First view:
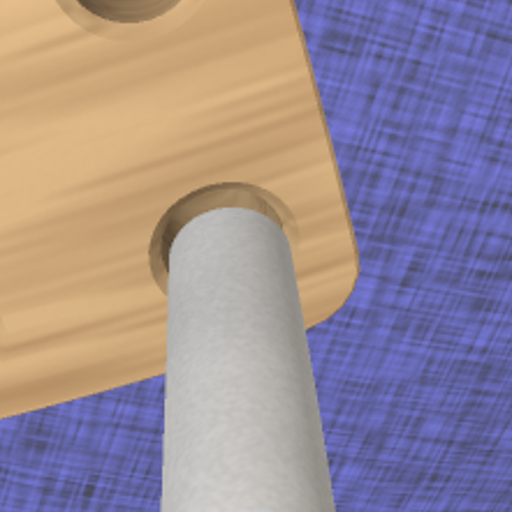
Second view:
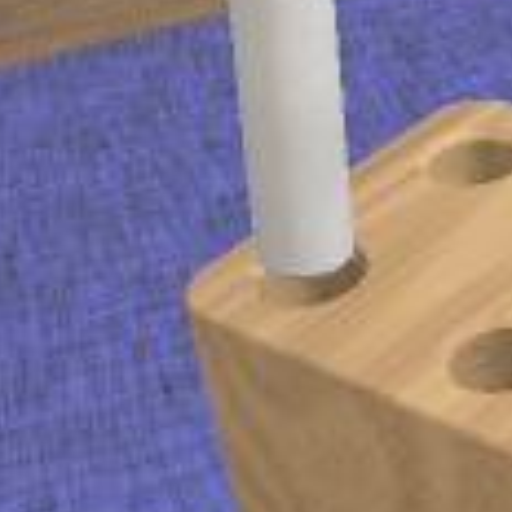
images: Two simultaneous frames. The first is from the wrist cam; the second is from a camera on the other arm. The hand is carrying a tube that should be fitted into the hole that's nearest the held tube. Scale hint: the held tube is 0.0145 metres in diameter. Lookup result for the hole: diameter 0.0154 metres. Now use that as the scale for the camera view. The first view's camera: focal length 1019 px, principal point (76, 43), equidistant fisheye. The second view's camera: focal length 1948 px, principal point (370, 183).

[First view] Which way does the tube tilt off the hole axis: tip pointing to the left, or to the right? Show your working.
Tip at (230, 256)
30 mm back along its center line: (241, 418)
If it were straight, that would be at (280, 411)
The difference has a component of 39.1 px to the left
At about 10.73 px/mm, that's 39.1 / 10.73 = 3.6 mm
Its back end leans asin(3.6 / 30) = 7° that way, so its tip points to the right
So: right

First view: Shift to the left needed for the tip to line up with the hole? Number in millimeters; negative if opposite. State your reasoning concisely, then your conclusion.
Tip at (230, 256), hole at (225, 251)
Gap along the axis ≈ 3.0 mm
Pushed straight in, it lands at (226, 244)
Its miss has a component of 2.8 px to the right
Scale that way ≈ 8.24 px/mm
Offset = 2.8 / 8.24 = 0.3 mm
So: 0.3
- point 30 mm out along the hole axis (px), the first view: (273, 400)
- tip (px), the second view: (305, 258)
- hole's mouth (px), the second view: (306, 272)
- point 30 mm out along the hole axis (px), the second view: (269, 97)
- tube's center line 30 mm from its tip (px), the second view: (288, 72)
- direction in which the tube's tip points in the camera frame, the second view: [0.07, 0.90, 0.44]
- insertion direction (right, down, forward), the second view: [0.16, 0.85, 0.51]
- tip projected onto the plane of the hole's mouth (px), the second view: (309, 274)
